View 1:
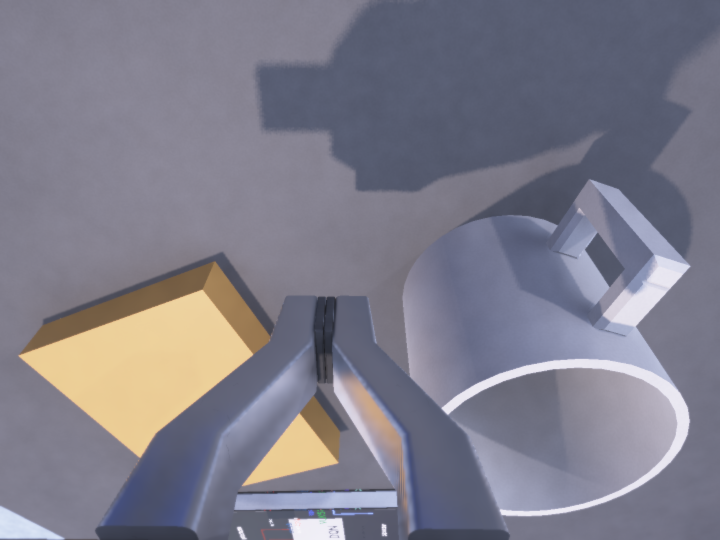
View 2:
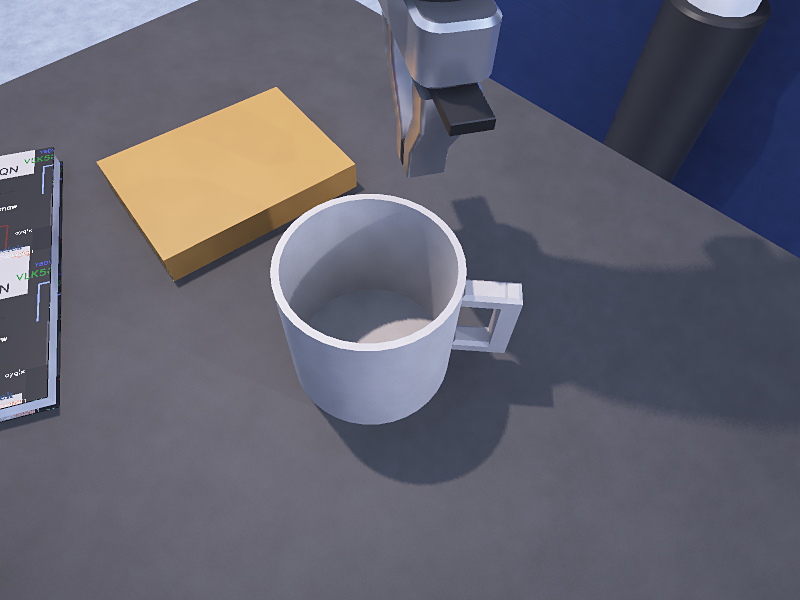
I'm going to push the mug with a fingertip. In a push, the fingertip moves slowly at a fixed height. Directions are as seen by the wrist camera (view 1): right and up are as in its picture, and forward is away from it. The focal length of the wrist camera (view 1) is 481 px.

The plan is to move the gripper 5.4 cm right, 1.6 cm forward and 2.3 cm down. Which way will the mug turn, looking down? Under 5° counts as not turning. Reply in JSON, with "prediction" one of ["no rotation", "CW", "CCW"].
{"prediction": "no rotation"}

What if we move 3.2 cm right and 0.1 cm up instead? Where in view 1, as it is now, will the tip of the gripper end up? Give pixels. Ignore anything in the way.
(436, 318)

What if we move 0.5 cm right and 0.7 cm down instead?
(344, 347)
